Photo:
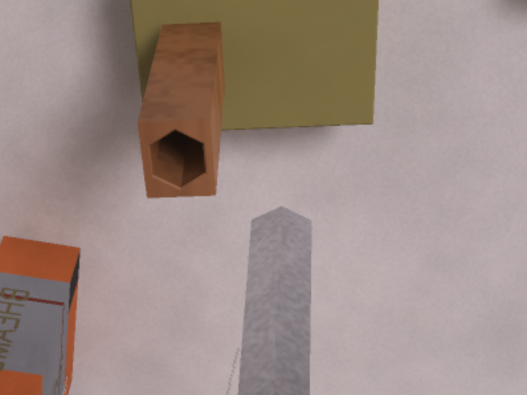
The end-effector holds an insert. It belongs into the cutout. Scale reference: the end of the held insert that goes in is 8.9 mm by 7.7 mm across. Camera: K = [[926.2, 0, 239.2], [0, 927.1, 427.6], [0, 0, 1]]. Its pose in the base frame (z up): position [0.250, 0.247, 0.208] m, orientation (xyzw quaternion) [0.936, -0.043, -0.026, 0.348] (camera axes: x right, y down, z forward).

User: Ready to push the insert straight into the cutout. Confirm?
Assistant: No. Swing the insert's tail end 10° toward the camera, pivoting on its tip. Shift the insert 16 mm left and 10 mm away from the camera. Then push it straight in.
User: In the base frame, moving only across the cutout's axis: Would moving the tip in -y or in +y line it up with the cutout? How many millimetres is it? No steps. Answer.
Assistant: 7 mm -y
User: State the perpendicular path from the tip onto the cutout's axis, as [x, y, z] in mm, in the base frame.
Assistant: [-17.3, -7.0, 0.0]
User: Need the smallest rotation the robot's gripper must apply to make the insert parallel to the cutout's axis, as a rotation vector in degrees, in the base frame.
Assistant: [-10, 3, 0]
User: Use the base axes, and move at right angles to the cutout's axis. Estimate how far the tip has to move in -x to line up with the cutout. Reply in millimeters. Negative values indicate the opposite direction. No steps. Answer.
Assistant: 17
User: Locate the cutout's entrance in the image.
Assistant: (177, 160)
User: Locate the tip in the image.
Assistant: (281, 231)
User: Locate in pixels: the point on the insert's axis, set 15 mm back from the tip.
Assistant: (277, 312)
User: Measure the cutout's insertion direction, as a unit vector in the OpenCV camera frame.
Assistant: [0.02, -0.65, 0.76]
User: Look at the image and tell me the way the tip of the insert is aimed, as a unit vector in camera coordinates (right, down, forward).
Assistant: [0.06, -0.78, 0.63]
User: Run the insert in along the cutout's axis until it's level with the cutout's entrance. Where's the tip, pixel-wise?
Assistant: (277, 110)
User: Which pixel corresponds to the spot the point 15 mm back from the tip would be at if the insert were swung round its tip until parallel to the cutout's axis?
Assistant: (283, 294)
